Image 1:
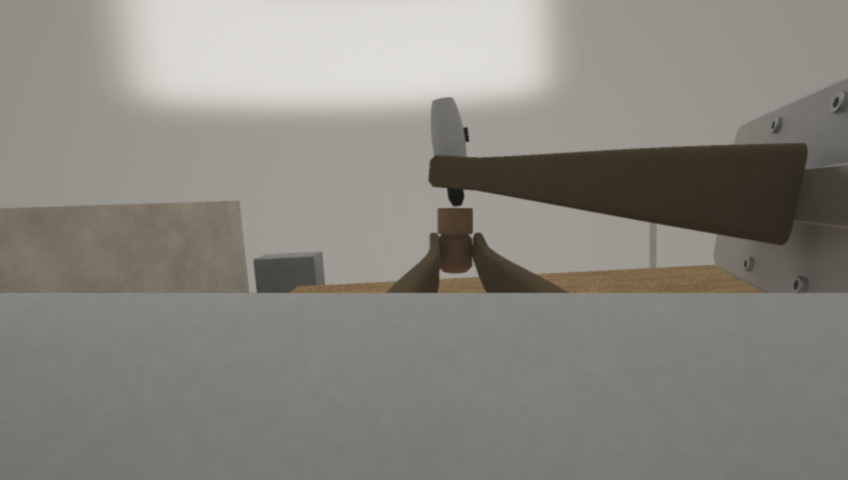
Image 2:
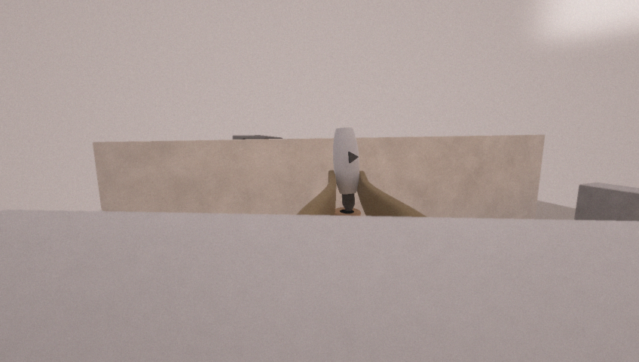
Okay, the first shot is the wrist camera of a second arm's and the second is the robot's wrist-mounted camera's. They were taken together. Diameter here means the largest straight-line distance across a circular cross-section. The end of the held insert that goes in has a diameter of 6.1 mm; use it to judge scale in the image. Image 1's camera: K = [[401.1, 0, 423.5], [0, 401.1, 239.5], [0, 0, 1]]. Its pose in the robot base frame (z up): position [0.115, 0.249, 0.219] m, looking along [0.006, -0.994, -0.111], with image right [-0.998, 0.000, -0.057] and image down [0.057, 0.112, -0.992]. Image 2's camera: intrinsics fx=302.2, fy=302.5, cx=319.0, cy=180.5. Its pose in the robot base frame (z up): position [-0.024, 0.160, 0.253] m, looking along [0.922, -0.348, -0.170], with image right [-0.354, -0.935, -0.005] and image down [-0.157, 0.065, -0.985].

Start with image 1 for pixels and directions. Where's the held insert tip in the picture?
(457,206)
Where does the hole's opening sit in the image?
(455,208)
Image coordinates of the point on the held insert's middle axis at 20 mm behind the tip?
(450,152)
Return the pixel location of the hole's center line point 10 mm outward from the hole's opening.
(455,181)
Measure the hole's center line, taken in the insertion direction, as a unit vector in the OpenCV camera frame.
[0.00, 0.99, 0.11]
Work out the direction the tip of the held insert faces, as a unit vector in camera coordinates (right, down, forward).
[0.15, 0.98, 0.14]
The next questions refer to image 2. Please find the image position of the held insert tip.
(349,210)
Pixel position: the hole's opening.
(346,211)
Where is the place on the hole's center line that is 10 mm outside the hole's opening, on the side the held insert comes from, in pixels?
(347,191)
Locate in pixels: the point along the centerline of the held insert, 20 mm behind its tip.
(346,168)
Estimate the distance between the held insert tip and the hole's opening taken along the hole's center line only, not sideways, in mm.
0.8
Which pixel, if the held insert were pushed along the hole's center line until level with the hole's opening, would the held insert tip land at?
(349,211)
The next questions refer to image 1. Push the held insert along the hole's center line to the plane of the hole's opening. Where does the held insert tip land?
(457,208)
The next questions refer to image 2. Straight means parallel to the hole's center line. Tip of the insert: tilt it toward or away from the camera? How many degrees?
Away, 7°
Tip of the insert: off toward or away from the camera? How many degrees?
Toward, 7°
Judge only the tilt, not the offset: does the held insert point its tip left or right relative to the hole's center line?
right
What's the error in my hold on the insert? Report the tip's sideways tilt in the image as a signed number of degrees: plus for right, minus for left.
5°
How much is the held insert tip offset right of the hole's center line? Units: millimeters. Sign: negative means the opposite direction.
1.0
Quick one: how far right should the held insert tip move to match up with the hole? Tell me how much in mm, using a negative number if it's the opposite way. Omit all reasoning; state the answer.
-1.0
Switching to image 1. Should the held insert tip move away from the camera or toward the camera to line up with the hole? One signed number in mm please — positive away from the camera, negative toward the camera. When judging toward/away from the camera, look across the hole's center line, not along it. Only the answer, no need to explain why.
-0.7
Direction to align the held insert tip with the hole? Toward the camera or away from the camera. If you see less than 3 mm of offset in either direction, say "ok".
ok
